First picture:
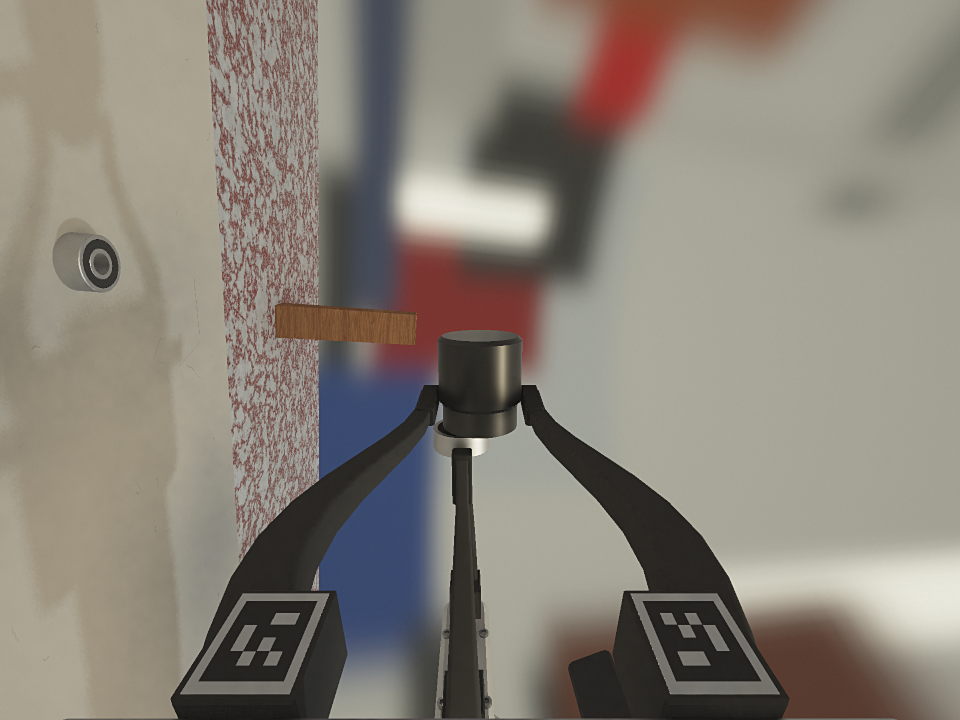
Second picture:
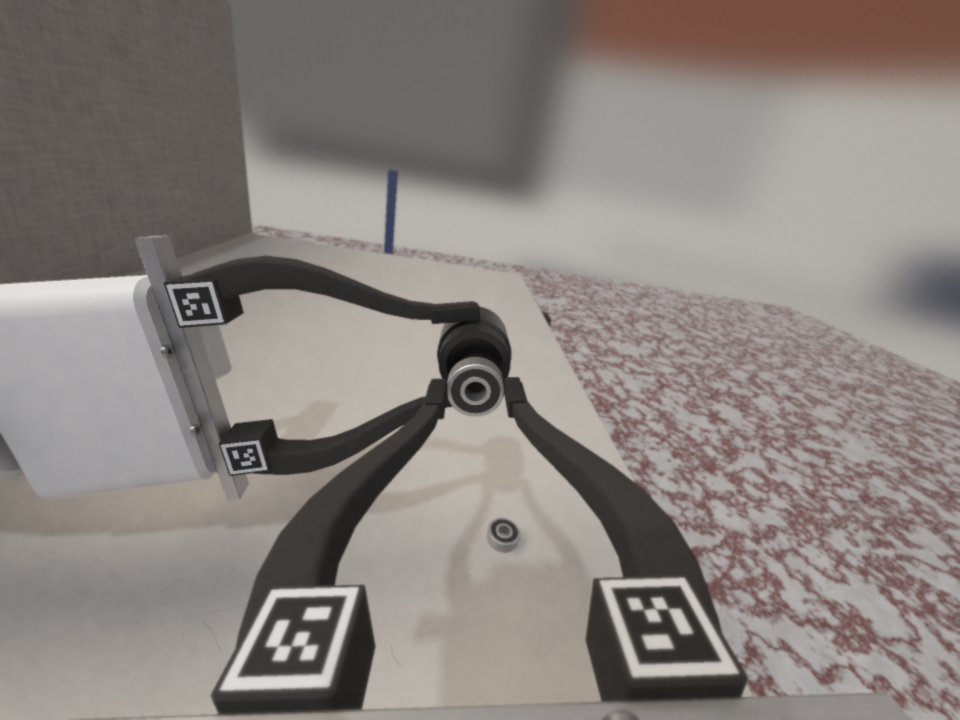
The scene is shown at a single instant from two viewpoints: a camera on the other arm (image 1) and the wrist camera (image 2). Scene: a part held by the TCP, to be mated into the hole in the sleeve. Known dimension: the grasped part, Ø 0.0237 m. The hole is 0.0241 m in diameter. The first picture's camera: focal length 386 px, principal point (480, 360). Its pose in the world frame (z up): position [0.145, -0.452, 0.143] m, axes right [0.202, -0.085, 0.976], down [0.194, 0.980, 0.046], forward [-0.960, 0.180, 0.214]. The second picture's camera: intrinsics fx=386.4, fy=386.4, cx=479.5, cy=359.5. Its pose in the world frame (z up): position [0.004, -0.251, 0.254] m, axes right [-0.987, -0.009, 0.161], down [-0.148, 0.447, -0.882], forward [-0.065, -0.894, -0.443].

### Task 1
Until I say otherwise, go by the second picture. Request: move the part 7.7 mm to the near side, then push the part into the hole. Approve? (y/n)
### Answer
Yes. It's already straight, so go ahead.

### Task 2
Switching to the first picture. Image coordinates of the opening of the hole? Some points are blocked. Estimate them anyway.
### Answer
(479, 423)

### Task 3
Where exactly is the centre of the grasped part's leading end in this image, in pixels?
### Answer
(461, 426)

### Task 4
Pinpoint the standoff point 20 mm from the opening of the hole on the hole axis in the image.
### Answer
(479, 467)

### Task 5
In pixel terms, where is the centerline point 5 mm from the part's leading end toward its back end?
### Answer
(461, 437)

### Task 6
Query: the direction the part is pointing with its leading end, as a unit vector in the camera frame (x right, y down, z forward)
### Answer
[0.00, -0.98, -0.21]

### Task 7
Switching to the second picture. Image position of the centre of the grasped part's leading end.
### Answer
(475, 382)

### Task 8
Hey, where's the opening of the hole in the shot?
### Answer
(474, 364)

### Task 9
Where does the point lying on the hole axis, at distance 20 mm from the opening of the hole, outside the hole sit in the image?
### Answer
(474, 385)

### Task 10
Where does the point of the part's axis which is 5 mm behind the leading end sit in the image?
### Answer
(475, 387)

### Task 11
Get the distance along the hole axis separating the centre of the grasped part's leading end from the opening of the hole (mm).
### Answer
1.3

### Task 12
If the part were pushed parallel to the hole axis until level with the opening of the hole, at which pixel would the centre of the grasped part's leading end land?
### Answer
(475, 381)

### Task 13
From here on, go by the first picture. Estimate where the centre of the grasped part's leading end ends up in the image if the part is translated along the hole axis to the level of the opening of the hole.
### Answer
(461, 423)

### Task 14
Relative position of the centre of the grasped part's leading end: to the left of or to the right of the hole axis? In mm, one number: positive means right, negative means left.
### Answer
-7.7

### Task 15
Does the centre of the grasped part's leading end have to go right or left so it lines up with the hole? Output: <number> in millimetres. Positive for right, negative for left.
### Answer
7.7
